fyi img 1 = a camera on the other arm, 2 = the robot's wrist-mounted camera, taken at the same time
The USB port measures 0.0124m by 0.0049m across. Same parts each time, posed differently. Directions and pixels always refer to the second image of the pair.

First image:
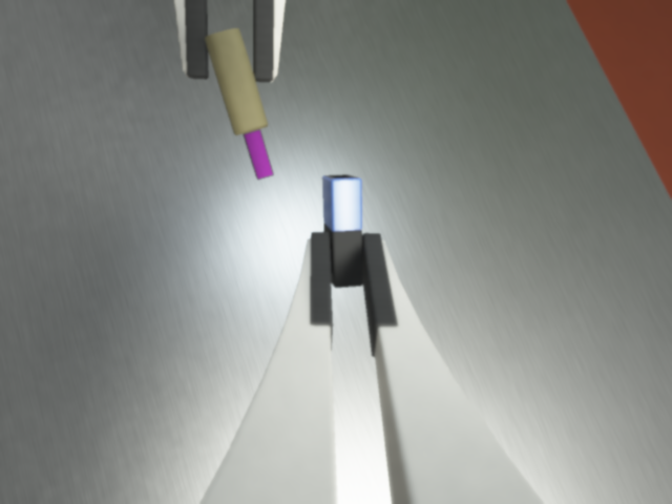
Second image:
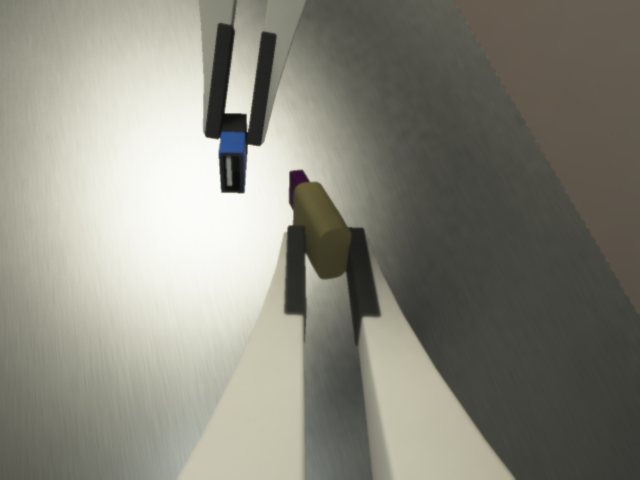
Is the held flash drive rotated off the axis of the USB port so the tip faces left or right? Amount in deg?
left, 14°
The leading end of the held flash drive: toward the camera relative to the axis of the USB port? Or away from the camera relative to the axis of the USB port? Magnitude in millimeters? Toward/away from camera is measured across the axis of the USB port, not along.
away, 3.7 mm
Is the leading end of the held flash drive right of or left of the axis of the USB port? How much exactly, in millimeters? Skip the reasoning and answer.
right, 19.9 mm
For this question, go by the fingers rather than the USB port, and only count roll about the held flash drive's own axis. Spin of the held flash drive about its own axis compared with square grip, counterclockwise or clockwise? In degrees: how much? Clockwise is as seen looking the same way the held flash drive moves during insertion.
0°
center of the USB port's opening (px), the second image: [231, 173]
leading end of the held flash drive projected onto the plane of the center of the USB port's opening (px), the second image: [295, 184]
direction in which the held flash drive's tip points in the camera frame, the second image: [-0.31, -0.59, 0.75]

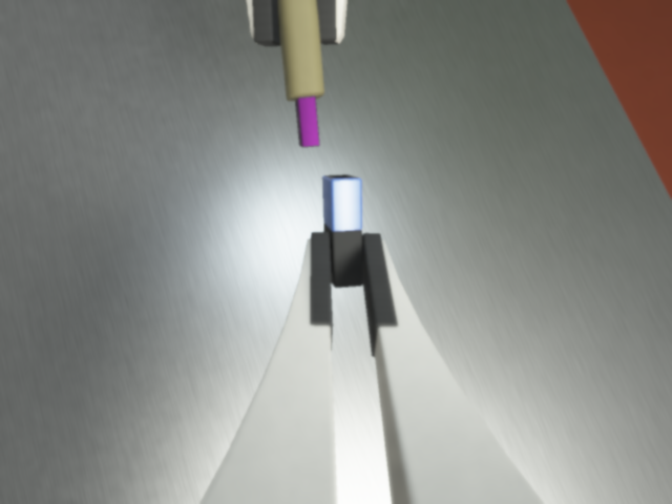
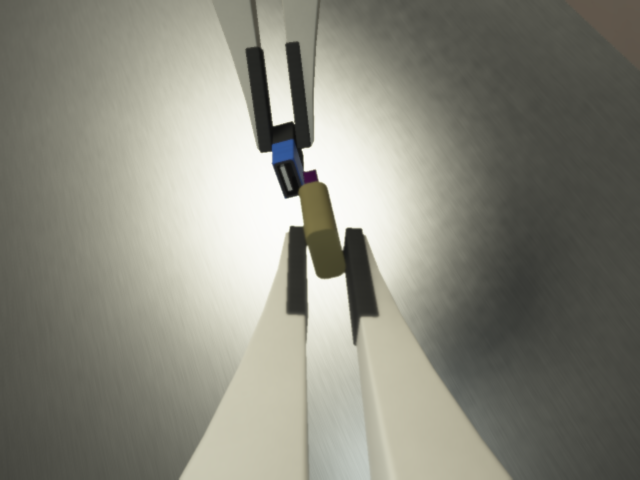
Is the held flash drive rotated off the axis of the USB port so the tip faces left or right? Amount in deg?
left, 3°
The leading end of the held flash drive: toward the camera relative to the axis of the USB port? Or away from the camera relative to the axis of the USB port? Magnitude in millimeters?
toward, 2.3 mm
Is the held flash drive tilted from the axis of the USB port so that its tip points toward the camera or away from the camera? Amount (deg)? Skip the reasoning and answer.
away, 1°
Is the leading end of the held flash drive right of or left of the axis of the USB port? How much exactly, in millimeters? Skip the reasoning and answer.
right, 7.9 mm
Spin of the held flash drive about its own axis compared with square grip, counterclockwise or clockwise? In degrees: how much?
counterclockwise, 15°
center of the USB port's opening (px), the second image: [288, 179]
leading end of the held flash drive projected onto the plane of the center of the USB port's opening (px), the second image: [312, 172]
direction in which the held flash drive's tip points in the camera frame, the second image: [-0.09, -0.60, 0.80]

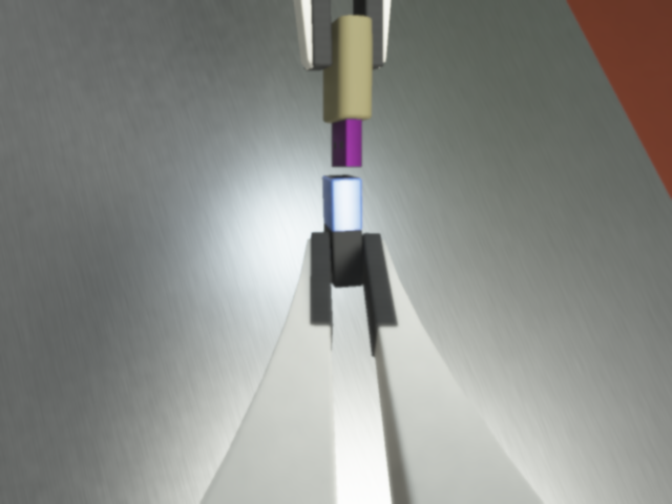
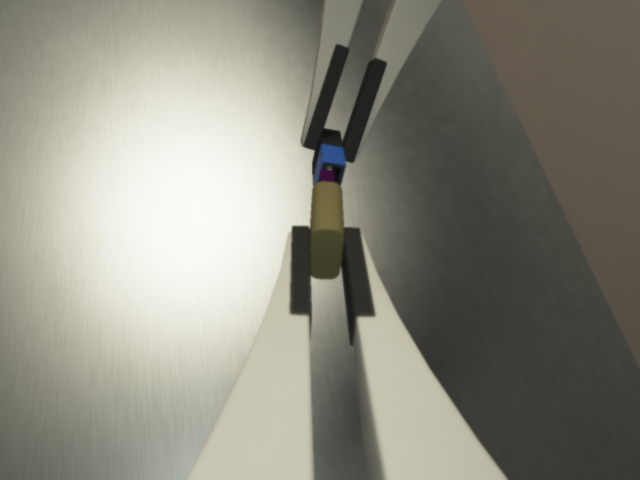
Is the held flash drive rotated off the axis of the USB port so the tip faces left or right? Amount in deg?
right, 3°
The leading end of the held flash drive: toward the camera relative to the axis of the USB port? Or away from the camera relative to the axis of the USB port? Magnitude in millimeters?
toward, 0.7 mm
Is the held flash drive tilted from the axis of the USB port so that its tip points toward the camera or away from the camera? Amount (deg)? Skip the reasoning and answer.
toward, 2°
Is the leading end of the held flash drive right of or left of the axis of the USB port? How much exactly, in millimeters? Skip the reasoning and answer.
left, 1.3 mm
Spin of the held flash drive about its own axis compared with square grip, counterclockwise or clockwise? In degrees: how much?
0°
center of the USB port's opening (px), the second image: [329, 183]
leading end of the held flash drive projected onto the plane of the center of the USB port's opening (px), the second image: [325, 182]
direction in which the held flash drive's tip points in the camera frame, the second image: [0.03, -0.60, 0.80]

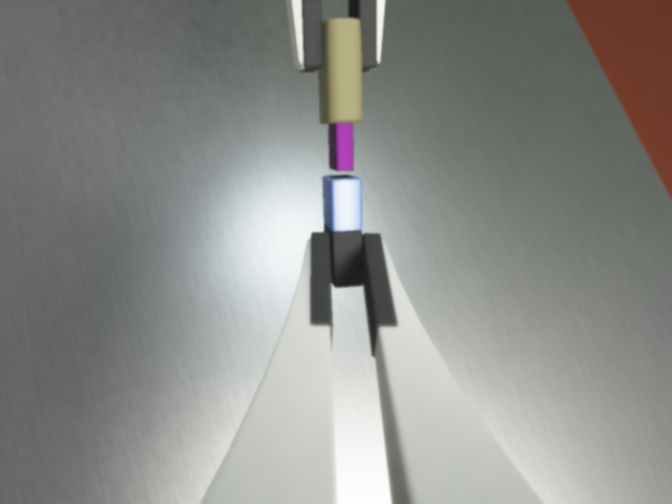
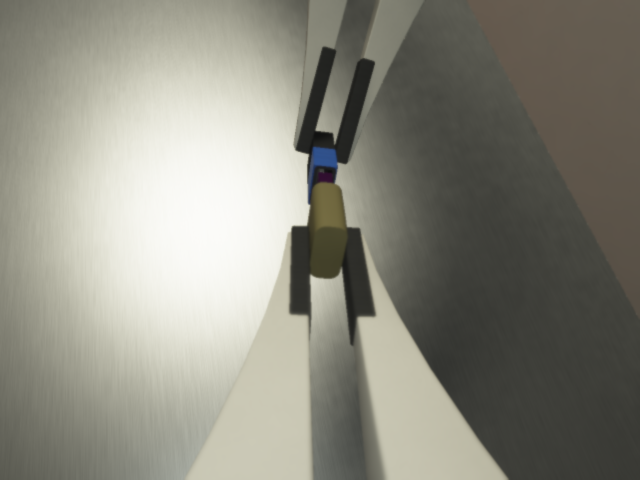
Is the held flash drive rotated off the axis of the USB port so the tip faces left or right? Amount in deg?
0°
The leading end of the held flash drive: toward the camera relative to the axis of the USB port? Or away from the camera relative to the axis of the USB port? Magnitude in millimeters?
toward, 0.1 mm
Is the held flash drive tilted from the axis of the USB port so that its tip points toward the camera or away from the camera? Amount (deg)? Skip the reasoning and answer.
0°
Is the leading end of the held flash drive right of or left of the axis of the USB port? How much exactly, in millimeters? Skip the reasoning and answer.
0.0 mm
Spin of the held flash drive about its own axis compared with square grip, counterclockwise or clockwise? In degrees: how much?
clockwise, 5°
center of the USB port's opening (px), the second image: [322, 186]
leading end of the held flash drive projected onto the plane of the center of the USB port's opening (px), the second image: [322, 186]
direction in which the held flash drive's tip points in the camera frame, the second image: [-0.02, -0.56, 0.83]
